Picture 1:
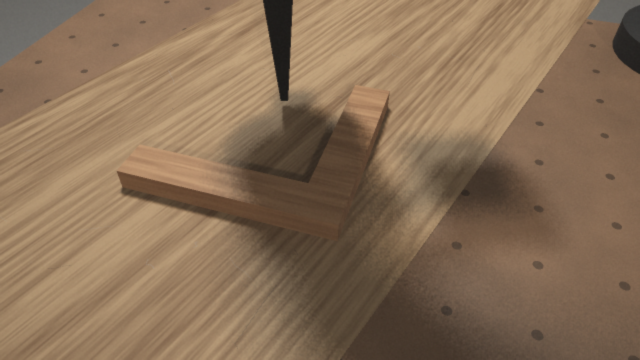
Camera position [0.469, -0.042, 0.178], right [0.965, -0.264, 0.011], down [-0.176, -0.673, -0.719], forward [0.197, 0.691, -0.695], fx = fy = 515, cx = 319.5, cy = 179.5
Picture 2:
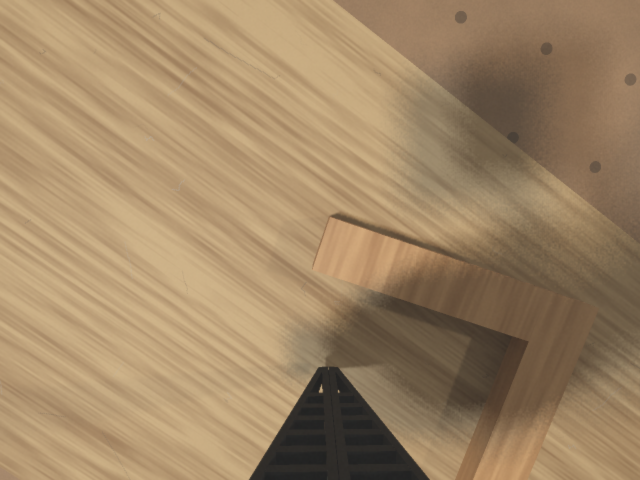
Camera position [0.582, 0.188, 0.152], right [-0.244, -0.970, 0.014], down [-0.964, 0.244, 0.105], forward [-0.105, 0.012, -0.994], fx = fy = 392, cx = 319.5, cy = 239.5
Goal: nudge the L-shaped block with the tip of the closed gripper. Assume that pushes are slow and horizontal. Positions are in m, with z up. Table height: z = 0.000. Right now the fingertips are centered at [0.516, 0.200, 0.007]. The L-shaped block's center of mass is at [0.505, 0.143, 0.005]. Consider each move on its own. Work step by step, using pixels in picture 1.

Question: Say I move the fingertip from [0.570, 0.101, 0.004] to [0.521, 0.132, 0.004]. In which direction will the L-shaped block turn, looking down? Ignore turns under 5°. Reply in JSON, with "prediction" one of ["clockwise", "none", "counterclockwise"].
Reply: Center of mass: [288, 166]
Path: [443, 204] to [326, 178]
The line of the push goes through the center of mass.
That leaves almost no lever to turn it.
Answer: {"prediction": "none"}

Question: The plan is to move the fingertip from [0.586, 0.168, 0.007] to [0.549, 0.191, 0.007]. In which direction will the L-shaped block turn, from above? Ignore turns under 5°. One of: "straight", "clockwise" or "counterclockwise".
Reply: Center of mass: [288, 166]
Path: [419, 110] to [344, 96]
Looking along the push, its line passes 0.065 m right of the center of mass.
Pushing on the right turns it counterclockwise.
Answer: counterclockwise
